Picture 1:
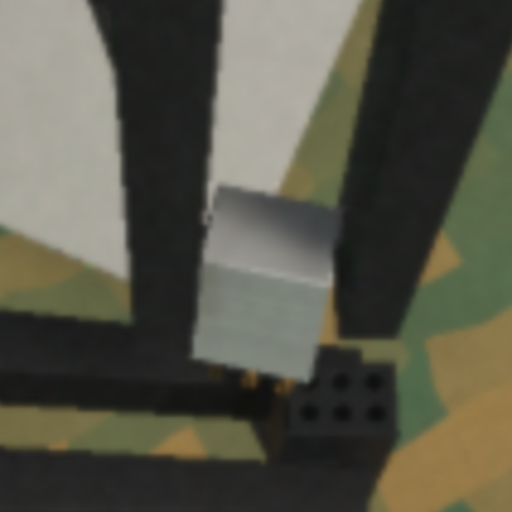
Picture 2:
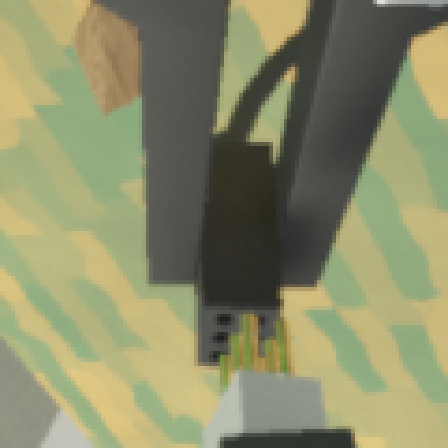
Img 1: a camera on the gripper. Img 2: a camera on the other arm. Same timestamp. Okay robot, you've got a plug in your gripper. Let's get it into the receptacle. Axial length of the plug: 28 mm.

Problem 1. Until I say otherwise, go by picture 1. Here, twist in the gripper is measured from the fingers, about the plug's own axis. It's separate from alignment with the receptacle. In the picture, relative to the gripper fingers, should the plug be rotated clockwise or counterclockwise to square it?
It should be rotated counterclockwise.
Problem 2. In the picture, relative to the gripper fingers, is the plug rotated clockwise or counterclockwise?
It's rotated clockwise.
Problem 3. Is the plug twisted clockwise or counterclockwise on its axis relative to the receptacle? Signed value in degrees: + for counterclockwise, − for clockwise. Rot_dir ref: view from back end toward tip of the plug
-13
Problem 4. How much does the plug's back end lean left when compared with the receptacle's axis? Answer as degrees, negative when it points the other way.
1
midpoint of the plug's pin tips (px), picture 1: [254, 366]
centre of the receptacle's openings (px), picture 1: [341, 396]
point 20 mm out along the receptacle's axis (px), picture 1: [367, 319]
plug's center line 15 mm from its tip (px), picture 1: [263, 300]
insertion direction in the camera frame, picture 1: [-0.04, 0.45, 0.89]
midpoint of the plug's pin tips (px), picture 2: [253, 340]
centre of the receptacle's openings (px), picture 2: [238, 339]
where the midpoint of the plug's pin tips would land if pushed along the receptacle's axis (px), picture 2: [250, 286]
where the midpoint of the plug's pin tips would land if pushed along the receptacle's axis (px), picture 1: [249, 390]
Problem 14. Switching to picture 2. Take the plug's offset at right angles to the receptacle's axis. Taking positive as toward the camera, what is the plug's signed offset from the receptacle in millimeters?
+10 mm
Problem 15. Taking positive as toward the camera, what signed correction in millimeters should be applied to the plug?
-10 mm
